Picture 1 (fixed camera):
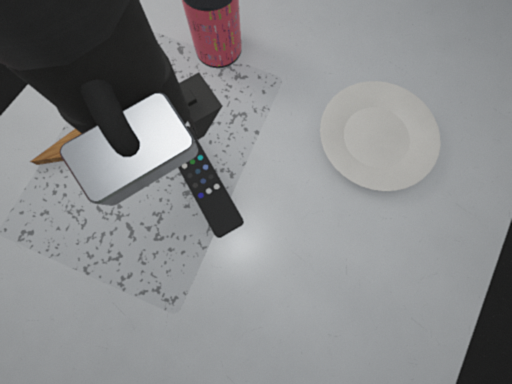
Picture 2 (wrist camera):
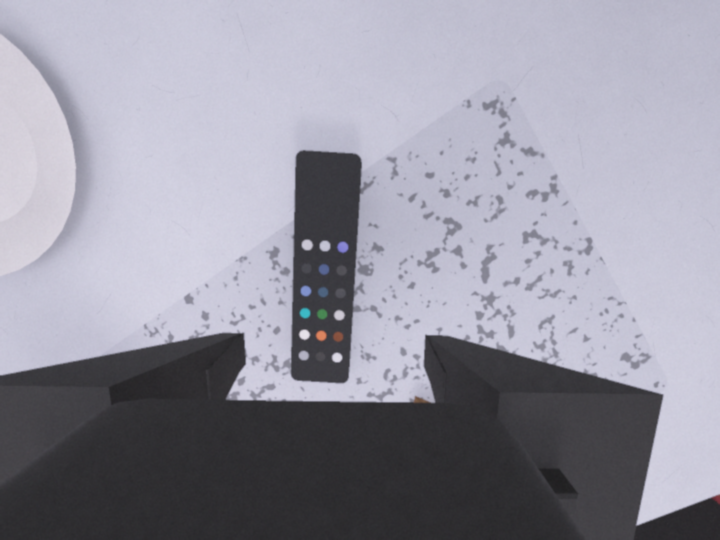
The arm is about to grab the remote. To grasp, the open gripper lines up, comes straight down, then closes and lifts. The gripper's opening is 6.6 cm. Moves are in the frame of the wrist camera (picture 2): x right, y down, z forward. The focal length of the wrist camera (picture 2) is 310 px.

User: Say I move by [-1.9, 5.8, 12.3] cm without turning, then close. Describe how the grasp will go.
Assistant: A finger catches its edge, and pushes it aside.

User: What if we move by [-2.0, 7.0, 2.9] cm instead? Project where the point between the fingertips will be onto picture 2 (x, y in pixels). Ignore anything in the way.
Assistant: [296, 484]

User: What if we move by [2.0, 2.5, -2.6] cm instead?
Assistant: [398, 461]

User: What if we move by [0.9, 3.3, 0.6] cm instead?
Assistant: [357, 431]

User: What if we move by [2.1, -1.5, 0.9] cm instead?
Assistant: [389, 305]
